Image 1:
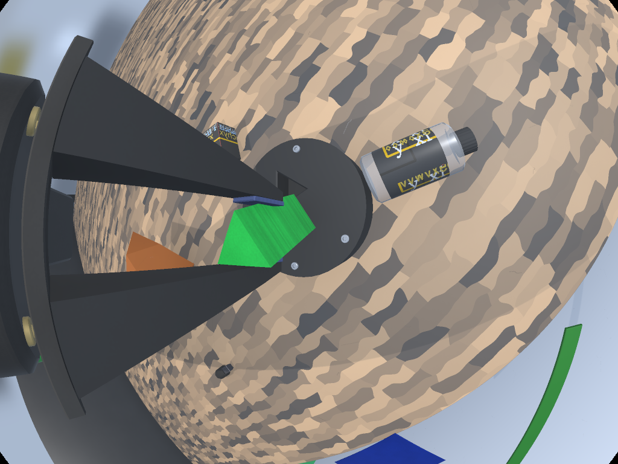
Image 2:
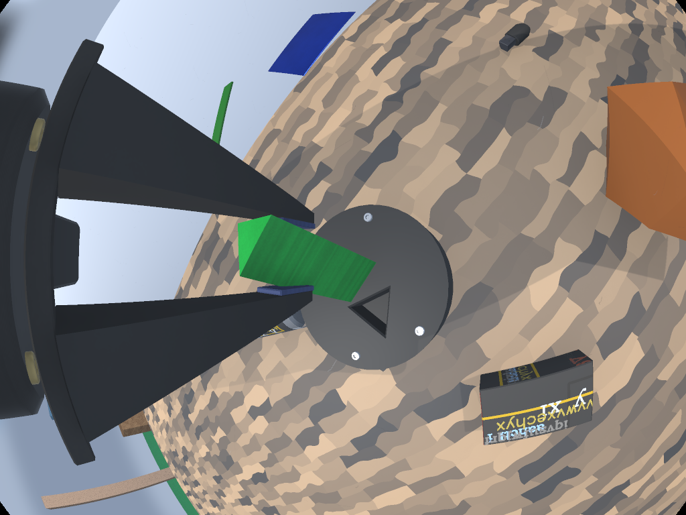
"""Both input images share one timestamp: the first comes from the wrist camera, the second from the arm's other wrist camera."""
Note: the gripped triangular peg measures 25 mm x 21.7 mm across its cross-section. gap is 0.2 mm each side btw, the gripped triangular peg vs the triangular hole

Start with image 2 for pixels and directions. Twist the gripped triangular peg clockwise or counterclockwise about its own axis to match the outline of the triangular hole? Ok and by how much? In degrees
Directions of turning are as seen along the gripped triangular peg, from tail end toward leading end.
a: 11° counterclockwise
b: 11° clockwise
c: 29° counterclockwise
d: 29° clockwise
c

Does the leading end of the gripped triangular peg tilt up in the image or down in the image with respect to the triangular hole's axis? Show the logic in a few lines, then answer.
Leading end at (355, 275)
50 mm back along its center line: (281, 249)
If it were straight, that would be at (293, 271)
The difference has a component of 24.7 px up in the image
At about 2.54 px/mm, that's 24.7 / 2.54 = 9.7 mm
Its tail end leans asin(9.7 / 50) = 11° that way, so its leading end points down in the image
=> down

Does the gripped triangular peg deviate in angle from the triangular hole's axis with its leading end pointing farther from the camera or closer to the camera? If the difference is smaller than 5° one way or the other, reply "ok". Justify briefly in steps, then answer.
Leading end at (355, 275)
50 mm back along its center line: (281, 249)
If it were straight, that would be at (293, 271)
The difference has a component of 13.1 px farther from the camera
At about 1.9 px/mm, that's 13.1 / 1.9 = 6.9 mm
Its tail end leans asin(6.9 / 50) = 8° that way, so its leading end points closer to the camera
=> closer

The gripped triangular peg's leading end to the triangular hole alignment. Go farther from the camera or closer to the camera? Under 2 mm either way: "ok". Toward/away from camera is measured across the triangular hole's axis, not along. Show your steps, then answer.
Image 2: leading end at (355, 275), triangular hole at (374, 310)
Image 1: leading end at (295, 216), triangular hole at (285, 189)
Let g be the gap along the axis, d the offset away from image 2's camera, and s the offset downward in image 2
s ≈ -19.6 mm
In image 2 it looks 5.6 mm out along the axis: 0.41 g + 0.9 d + 0.15 s = 5.6
In image 1 it looks -9.1 mm out along the axis: 0.53 g - 0.79 d + 0.3 s = -9.1
Solving: g = 4.8 mm, d = 7.3 mm
=> closer
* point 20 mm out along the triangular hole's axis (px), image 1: (268, 186)
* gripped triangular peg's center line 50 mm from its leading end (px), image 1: (258, 237)
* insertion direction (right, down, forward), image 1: [0.44, -0.06, 0.90]
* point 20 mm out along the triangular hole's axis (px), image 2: (357, 314)
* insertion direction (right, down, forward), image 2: [0.51, 0.09, 0.86]
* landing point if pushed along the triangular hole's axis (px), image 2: (359, 275)
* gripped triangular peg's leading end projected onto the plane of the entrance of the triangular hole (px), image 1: (299, 216)

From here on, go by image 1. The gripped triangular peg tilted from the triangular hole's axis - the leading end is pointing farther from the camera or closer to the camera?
farther

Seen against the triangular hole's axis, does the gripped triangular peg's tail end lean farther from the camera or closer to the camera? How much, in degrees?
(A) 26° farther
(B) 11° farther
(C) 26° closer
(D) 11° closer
D
